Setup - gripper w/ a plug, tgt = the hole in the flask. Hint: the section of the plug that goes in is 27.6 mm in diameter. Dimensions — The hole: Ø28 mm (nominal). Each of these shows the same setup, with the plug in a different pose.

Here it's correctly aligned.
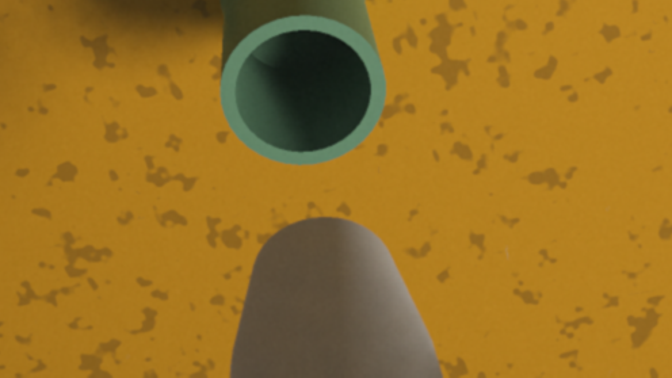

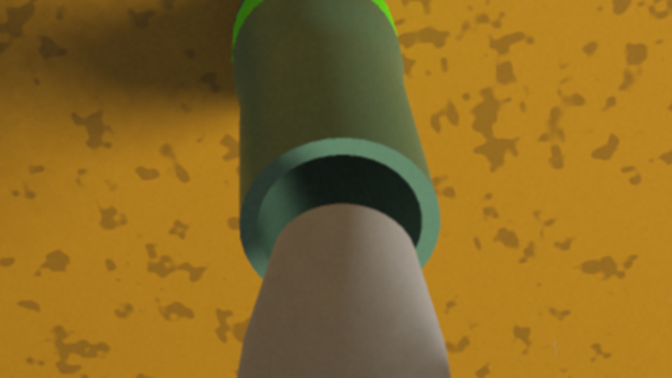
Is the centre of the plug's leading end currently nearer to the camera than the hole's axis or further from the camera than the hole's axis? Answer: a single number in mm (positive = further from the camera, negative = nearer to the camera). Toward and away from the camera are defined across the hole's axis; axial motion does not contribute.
-7
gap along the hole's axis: 19 mm

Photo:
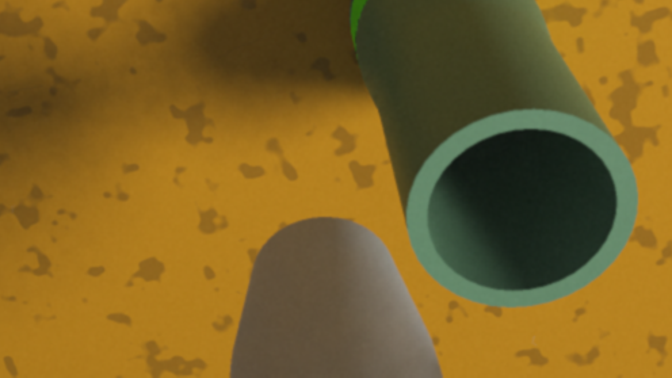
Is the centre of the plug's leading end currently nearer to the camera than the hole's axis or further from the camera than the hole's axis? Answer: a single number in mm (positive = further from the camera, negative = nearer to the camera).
3
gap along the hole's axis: 0 mm

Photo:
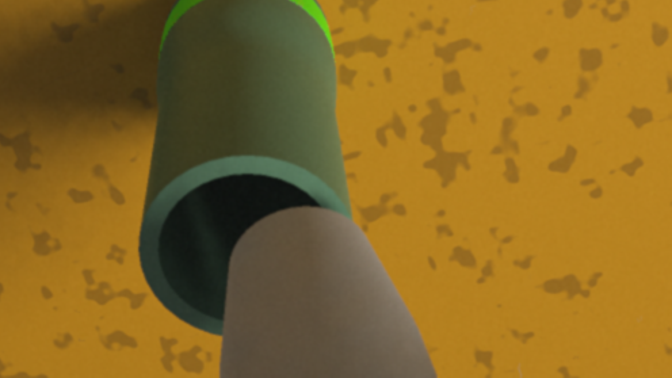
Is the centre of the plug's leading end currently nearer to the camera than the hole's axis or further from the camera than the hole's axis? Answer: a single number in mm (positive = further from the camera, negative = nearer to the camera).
-1
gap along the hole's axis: 6 mm

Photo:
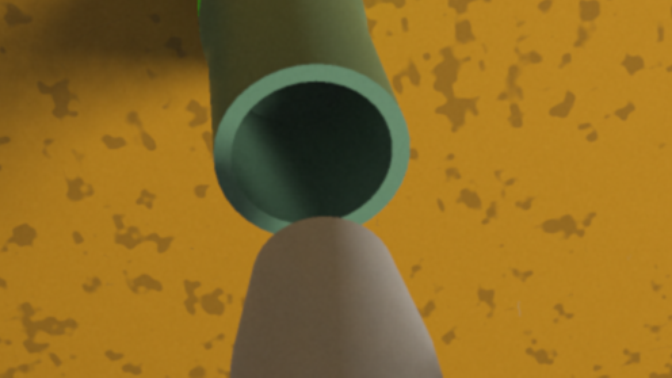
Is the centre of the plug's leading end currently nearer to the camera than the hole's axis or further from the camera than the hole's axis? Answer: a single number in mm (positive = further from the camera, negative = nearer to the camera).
6
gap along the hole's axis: 27 mm

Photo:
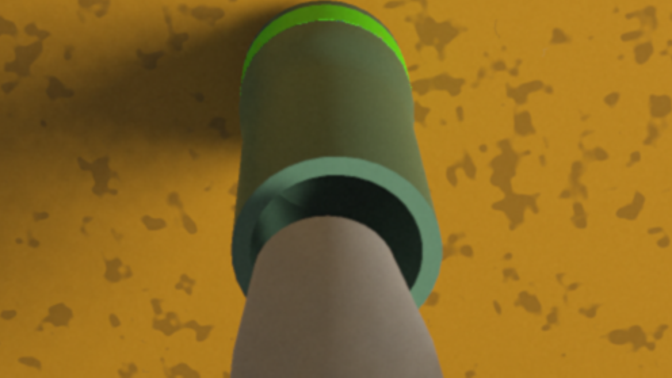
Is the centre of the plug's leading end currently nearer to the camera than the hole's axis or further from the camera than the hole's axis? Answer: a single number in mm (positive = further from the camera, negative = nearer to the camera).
-2
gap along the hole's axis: 11 mm

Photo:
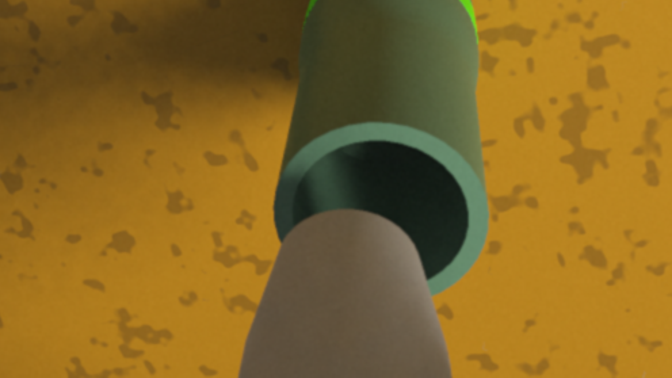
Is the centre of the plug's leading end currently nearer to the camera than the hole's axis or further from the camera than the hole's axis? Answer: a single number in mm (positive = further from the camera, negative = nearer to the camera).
2
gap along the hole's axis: 11 mm

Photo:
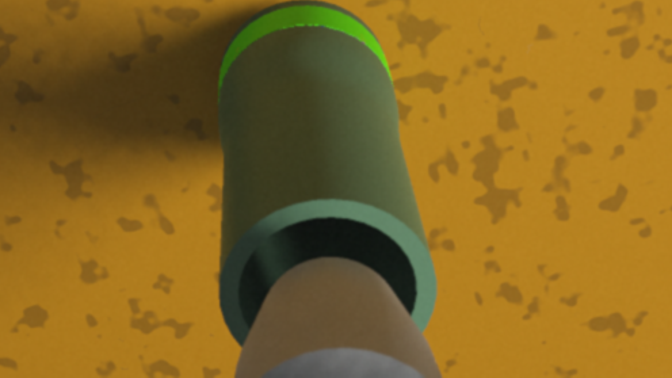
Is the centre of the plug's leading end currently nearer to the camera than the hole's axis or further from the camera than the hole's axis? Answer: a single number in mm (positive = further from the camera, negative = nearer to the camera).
3
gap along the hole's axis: 5 mm
